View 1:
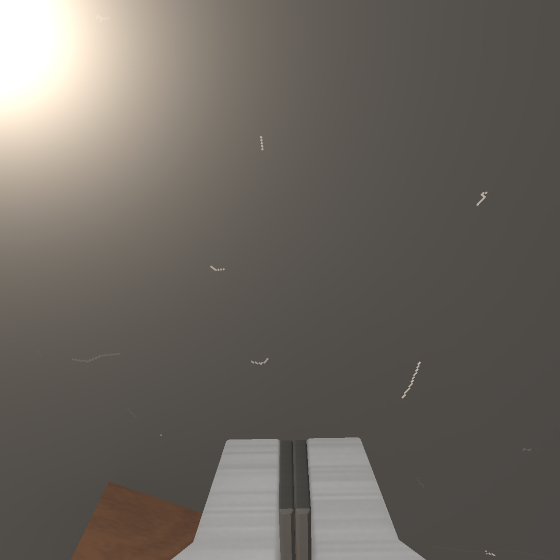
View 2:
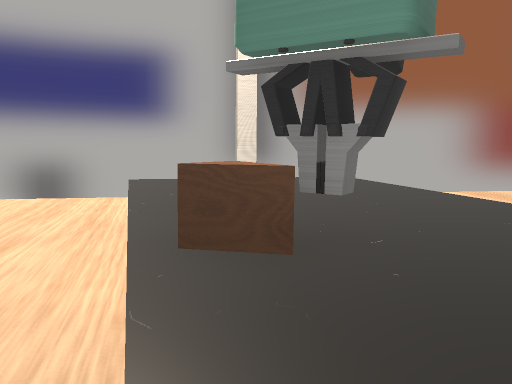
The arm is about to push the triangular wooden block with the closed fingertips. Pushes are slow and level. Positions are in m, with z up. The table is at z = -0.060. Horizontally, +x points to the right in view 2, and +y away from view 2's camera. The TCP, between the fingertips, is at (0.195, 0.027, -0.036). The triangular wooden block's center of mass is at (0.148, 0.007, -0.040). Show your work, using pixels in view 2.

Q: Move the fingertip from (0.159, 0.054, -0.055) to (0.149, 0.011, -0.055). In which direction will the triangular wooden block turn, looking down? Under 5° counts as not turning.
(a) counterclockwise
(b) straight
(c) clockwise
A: Center of mass: (234, 204)
Path: (257, 218) to (236, 233)
The line of the push goes through the center of mass.
The fingertip meets that side 44° from head-on, so it slides along it, and the force ends up right of the center of mass.
That turns it counterclockwise.
Answer: a
